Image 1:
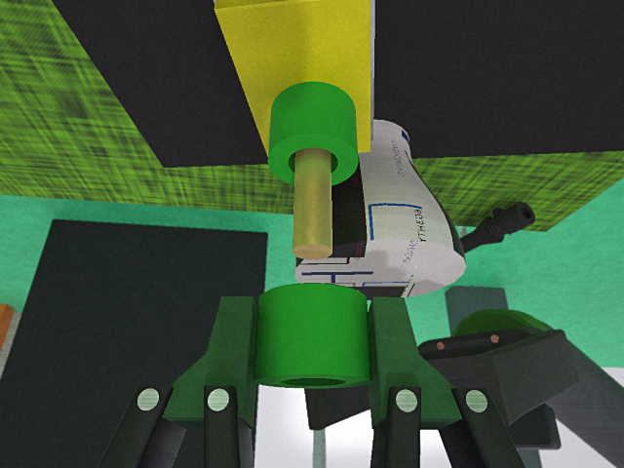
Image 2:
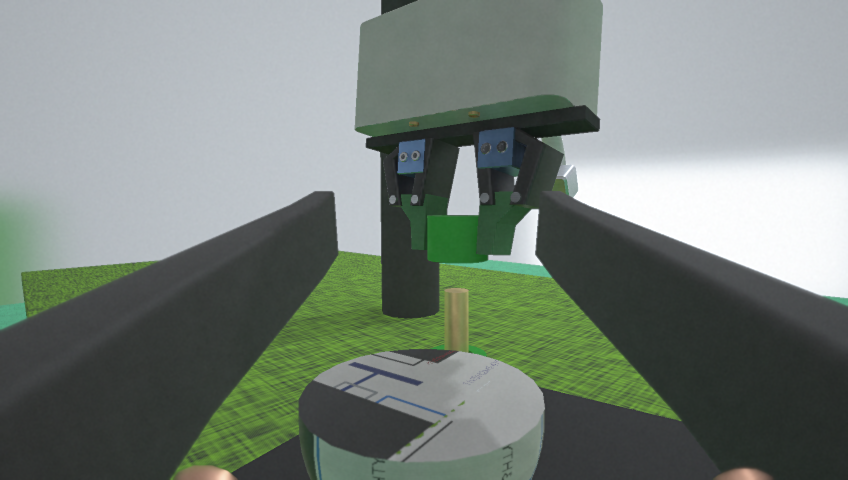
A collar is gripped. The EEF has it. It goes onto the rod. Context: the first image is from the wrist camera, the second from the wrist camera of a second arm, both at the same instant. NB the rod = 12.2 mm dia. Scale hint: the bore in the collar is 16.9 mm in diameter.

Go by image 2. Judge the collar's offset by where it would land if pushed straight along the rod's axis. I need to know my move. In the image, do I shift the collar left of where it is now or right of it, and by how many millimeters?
Left of it, 0.7 mm
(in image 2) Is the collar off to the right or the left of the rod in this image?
The right
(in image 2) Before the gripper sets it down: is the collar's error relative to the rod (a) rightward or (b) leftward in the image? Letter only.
a
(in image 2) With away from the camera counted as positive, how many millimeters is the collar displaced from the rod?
0.8 mm
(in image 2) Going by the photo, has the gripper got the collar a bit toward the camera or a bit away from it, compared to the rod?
A bit away from the camera, 0.8 mm.
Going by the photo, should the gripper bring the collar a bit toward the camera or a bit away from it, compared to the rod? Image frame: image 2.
A bit toward the camera, 0.8 mm.
